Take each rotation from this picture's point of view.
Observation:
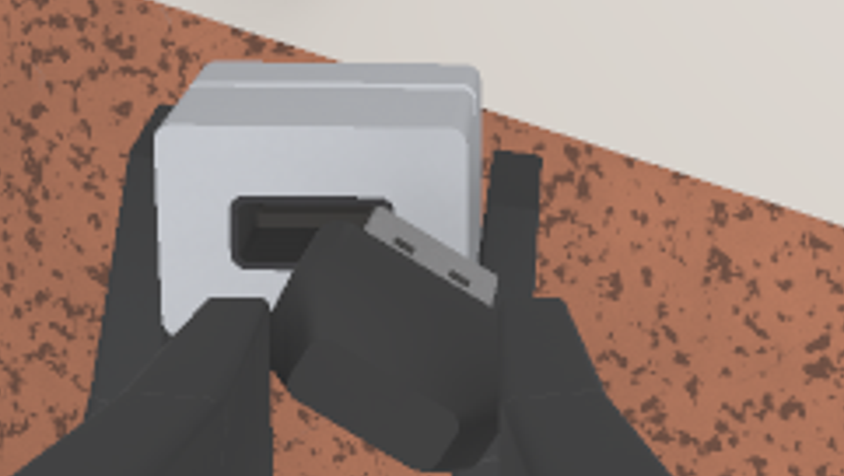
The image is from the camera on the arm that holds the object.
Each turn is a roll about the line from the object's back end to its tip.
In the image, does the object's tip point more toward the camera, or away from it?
away
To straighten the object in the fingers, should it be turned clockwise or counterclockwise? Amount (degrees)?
counterclockwise, 31.3 degrees
